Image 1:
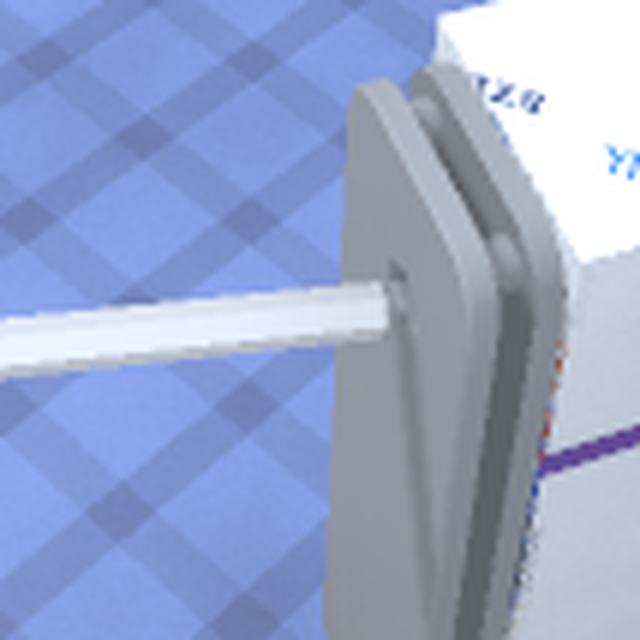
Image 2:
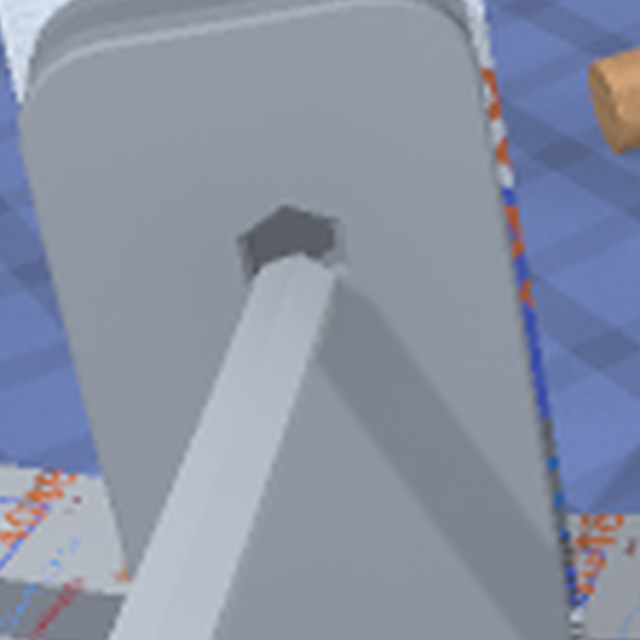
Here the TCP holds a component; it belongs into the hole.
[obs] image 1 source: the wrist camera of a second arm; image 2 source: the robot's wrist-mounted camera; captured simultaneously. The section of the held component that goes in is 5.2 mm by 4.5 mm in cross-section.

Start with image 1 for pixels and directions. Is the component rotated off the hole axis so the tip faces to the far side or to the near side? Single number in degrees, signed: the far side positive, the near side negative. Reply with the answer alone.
-3
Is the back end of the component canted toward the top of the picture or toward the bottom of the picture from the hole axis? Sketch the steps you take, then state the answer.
Tip at (384, 309)
30 mm back along its center line: (50, 343)
If it were straight, that would be at (62, 406)
The difference has a component of 64.1 px toward the top of the picture
At about 11.55 px/mm, that's 64.1 / 11.55 = 5.5 mm
Its back end leans asin(5.5 / 30) = 11° that way, so its tip points toward the bottom of the picture
=> up
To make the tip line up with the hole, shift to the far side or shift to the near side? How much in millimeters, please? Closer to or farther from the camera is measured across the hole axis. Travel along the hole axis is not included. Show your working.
Image 1: tip at (384, 309), hole at (402, 295)
Image 2: tip at (297, 285), hole at (293, 254)
Let g be the gap along the axis, d the offset away from image 1's camera, and s the offset downward in image 1
s ≈ 0.7 mm
In image 1 it looks 1.9 mm out along the axis: 0.96 g + 0.27 d = 1.9
In image 2 it looks 2.0 mm out along the axis: 0.51 g + 0.77 d + 0.39 s = 2.0
Solving: g = 1.7 mm, d = 1.1 mm
=> near side, 1.1 mm
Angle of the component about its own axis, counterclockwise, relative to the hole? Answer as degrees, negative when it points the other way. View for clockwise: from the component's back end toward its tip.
-13
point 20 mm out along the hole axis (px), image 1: (191, 359)
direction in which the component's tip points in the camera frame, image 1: [0.97, -0.07, 0.25]
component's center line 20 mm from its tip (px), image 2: (235, 458)
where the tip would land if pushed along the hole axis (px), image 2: (297, 272)
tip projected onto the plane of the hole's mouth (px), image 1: (401, 304)
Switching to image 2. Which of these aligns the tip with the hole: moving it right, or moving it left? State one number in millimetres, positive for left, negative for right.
0.1
